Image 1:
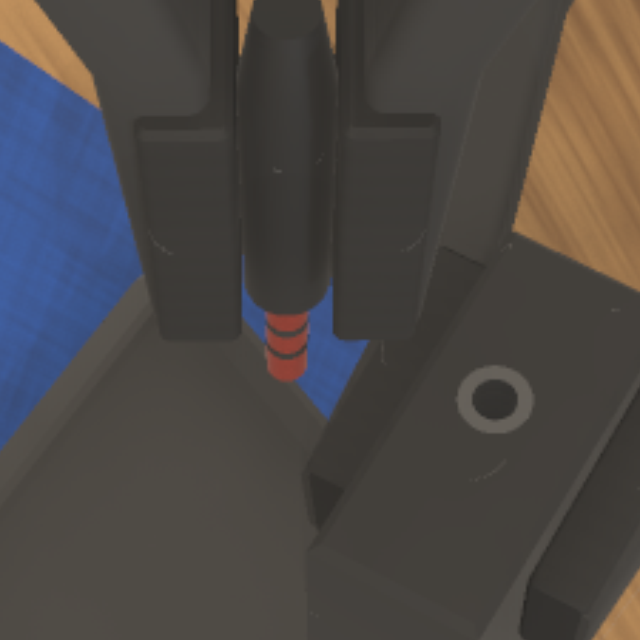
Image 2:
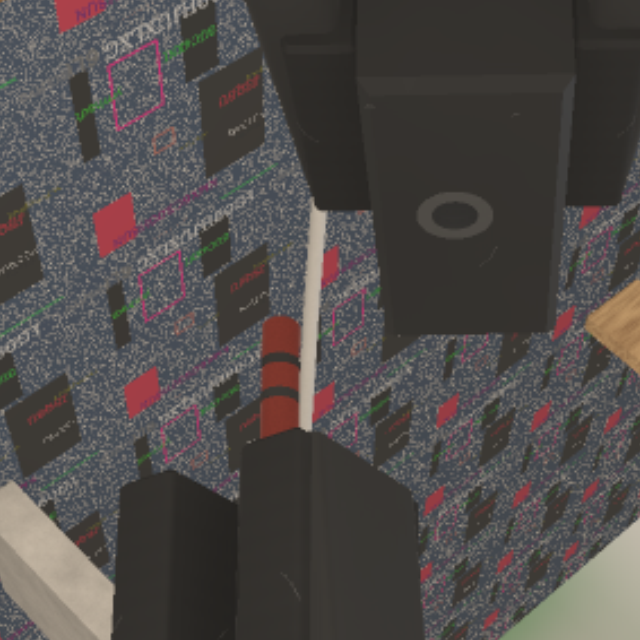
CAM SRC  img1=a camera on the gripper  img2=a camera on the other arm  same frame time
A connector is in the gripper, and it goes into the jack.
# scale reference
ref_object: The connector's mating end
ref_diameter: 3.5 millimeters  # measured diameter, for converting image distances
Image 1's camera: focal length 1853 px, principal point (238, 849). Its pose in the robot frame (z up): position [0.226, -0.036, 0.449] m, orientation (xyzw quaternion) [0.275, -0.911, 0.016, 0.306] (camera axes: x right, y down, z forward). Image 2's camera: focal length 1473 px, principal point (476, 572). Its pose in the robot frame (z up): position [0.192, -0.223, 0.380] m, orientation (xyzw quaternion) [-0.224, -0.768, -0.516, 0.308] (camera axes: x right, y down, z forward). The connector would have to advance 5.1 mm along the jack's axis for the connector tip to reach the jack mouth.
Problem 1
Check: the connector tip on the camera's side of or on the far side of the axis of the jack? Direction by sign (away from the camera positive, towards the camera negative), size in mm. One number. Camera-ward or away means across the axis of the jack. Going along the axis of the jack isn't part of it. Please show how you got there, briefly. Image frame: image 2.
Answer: Image 2: tip at (281, 322), jack at (455, 215)
Image 1: tip at (287, 365), jack at (495, 399)
Let g be the gap along the axis, d the offset away from image 2's camera, and s the offset to the right in image 2
s ≈ -15.5 mm
In image 2 it looks 9.4 mm out along the axis: 0.81 g + 0.59 d + 0.04 s = 9.4
In image 1 it looks 0.0 mm out along the axis: 0.49 g - 0.8 d - 0.35 s = 0.0
Solving: g = 5.1 mm, d = 9.9 mm
=> +9.9
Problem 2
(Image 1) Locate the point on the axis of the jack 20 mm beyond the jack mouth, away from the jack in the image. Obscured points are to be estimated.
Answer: (518, 272)
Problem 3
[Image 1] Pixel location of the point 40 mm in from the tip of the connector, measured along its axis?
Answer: (287, 60)
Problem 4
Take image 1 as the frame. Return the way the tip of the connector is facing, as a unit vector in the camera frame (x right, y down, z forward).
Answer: [0.03, 0.25, 0.97]
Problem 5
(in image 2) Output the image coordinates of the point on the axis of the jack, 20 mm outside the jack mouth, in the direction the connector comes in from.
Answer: (457, 416)
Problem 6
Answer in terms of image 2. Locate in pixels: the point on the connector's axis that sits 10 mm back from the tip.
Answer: (279, 418)
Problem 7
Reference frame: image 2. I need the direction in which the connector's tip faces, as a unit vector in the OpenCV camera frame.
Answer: [-0.04, -0.93, 0.38]
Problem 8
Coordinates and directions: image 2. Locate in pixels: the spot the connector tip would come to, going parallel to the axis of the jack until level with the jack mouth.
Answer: (283, 275)
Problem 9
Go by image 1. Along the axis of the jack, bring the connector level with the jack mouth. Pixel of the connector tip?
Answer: (287, 395)
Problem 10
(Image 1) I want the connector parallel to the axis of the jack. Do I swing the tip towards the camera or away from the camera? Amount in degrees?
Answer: Towards, 1°
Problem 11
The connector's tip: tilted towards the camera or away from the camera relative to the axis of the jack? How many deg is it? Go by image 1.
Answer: Away, 1°
